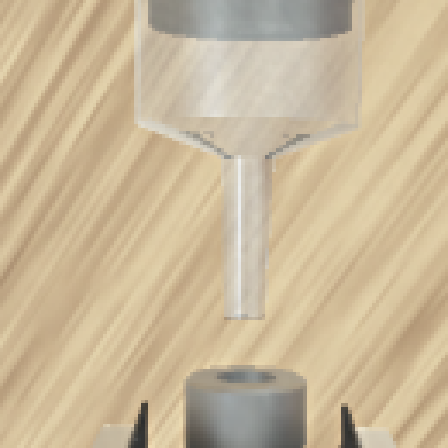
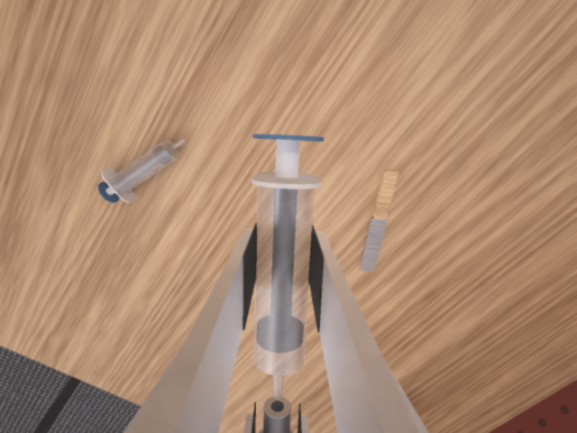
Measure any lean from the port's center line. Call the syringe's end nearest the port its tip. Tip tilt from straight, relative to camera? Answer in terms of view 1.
5° toward the camera.
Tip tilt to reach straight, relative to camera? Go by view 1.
5° away from the camera.
